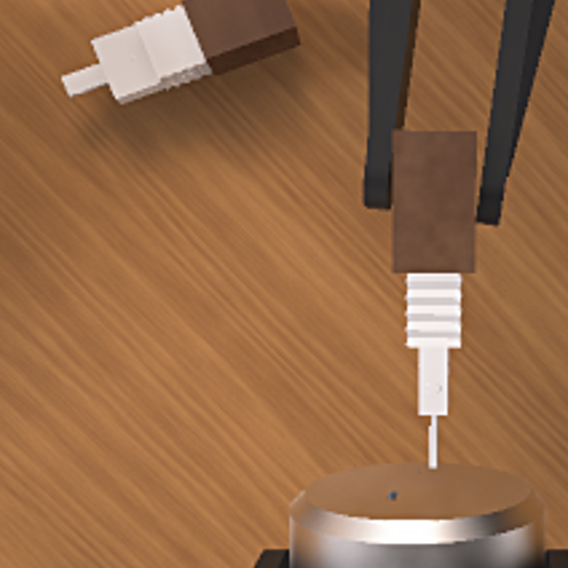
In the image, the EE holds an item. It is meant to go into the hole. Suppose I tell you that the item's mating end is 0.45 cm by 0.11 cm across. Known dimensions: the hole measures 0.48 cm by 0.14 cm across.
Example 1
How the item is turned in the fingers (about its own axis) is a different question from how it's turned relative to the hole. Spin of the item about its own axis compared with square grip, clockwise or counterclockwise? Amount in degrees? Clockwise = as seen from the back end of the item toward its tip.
Can't tell exactly from this view: somewhere between 23 degrees clockwise and 21 degrees counterclockwise. I'd look again from closer, or from another side.
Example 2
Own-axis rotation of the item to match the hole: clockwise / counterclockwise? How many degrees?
Hard to tell from this view: somewhere between 33 degrees clockwise and 11 degrees counterclockwise. A closer look or another angle would help.
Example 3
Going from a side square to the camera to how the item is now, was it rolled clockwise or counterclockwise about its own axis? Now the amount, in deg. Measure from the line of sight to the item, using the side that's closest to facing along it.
Unclear from this view: somewhere between 25 degrees clockwise and 20 degrees counterclockwise. I'd look again from closer, or from another side.
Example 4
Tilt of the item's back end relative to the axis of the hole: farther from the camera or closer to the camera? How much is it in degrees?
0 degrees
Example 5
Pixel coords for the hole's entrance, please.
(392, 496)
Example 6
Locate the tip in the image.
(434, 464)
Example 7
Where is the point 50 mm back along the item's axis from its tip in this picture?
(436, 145)
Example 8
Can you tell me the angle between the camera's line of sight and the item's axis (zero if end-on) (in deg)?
77 degrees
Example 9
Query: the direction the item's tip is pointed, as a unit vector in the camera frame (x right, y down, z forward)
[-0.01, 1.00, 0.07]
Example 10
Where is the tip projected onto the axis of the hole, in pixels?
(392, 464)
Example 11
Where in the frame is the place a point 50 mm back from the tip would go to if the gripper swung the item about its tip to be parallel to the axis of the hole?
(433, 145)
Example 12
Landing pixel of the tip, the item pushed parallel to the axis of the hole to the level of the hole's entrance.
(434, 496)
